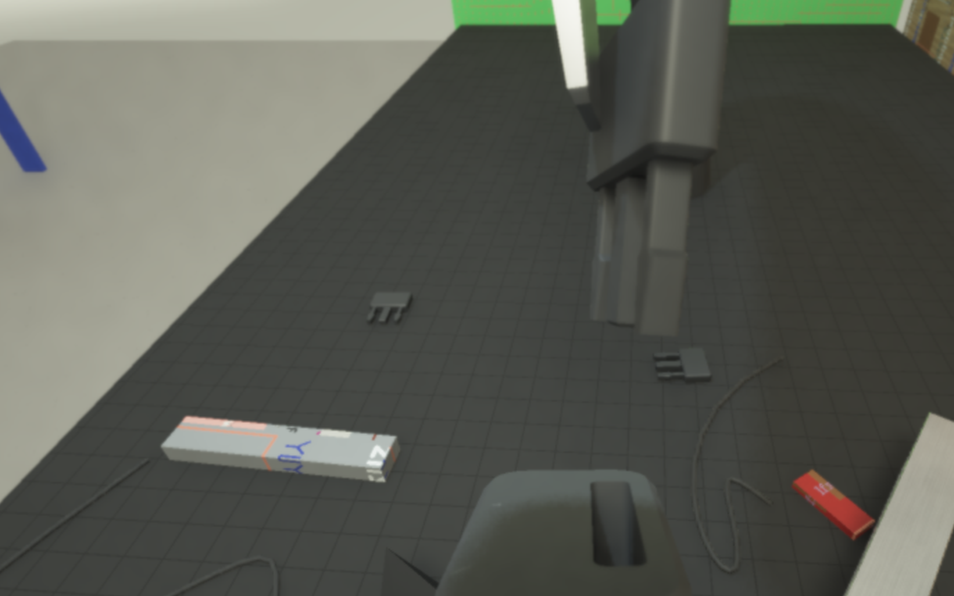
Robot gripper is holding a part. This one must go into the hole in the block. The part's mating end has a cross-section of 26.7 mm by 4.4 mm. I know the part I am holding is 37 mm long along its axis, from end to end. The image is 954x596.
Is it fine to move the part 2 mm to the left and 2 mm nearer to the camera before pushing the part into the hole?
Not yet. Tilt the part's back end 5° to the left, pivoting on its leading end. Turn it 13° clockwise, as seen from its back end. Then make that move, and push it straight in.
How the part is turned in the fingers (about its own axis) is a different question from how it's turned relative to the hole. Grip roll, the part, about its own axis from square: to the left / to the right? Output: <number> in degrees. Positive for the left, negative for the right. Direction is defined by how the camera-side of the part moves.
-22
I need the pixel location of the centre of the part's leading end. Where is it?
[627, 326]
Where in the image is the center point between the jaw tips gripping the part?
[648, 110]
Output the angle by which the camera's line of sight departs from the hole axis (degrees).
69
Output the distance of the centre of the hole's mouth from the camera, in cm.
8.3 cm
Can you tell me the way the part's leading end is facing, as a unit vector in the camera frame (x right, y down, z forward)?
[-0.07, 0.99, 0.12]
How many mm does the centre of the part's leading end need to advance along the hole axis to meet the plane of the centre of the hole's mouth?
24 mm
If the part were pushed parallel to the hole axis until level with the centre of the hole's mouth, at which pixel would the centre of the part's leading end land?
[627, 511]
